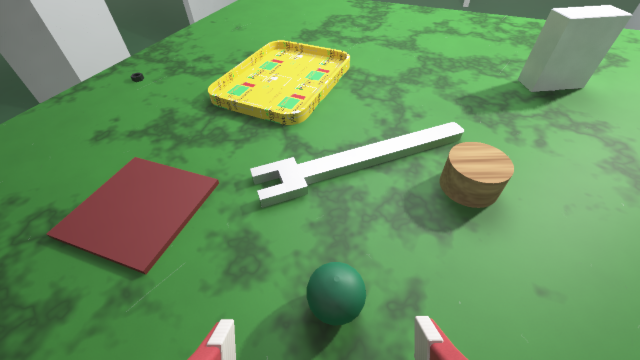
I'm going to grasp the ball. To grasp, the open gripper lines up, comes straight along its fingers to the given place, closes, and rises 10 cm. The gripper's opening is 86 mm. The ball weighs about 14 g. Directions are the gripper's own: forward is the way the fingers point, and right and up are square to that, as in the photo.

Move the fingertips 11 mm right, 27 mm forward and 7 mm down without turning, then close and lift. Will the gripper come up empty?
Yes
